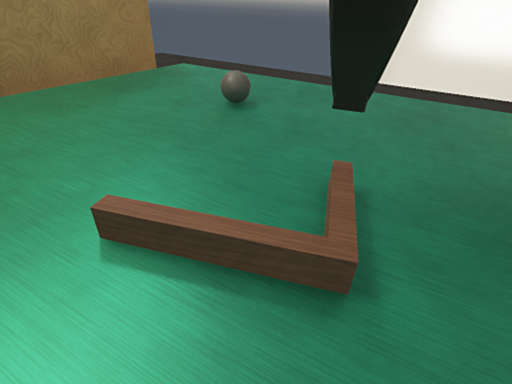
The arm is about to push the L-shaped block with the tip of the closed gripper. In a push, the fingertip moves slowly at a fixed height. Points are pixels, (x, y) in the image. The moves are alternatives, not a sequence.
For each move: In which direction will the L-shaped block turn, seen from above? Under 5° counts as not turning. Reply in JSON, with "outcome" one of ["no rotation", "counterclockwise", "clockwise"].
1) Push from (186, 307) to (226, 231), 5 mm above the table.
{"outcome": "clockwise"}
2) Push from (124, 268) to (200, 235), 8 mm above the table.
{"outcome": "clockwise"}
